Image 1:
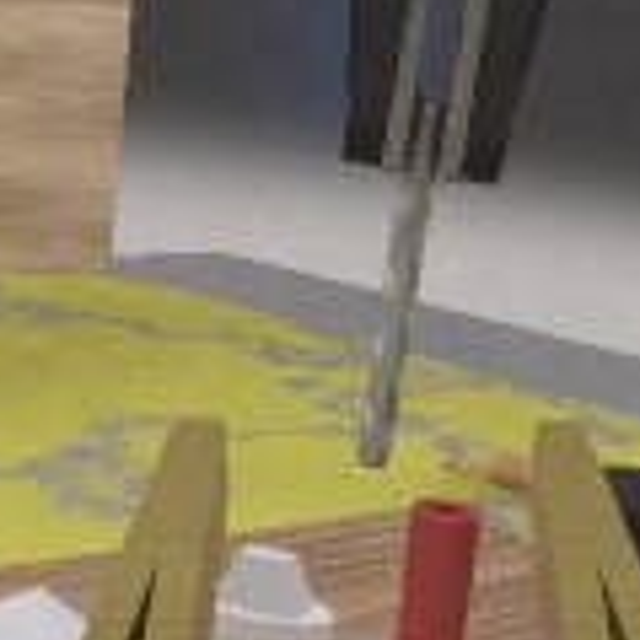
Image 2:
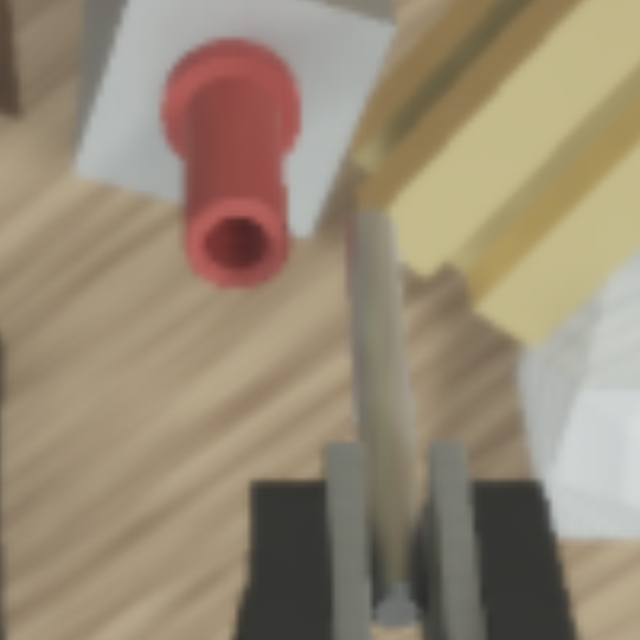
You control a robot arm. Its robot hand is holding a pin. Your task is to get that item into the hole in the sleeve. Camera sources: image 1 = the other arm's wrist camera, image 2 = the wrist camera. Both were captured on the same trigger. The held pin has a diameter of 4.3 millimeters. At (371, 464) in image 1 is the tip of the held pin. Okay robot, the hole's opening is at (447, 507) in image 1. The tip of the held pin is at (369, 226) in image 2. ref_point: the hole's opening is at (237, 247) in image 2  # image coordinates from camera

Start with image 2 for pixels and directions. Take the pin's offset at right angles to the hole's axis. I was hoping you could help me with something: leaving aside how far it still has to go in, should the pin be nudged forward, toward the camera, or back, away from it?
back
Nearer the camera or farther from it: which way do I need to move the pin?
Farther from it.
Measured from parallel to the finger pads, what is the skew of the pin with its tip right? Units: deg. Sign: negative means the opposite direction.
0.0
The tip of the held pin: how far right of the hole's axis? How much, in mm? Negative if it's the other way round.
+11
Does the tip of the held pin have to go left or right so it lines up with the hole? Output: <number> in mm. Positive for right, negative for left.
-11
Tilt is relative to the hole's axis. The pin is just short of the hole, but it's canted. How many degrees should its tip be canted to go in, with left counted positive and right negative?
+2.0°
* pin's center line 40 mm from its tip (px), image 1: (422, 148)
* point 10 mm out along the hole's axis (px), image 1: (457, 434)
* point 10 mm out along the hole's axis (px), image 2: (240, 313)
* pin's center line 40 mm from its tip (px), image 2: (392, 549)
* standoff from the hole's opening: 6 mm
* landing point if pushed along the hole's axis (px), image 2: (364, 186)
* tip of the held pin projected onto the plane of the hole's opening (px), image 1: (366, 511)
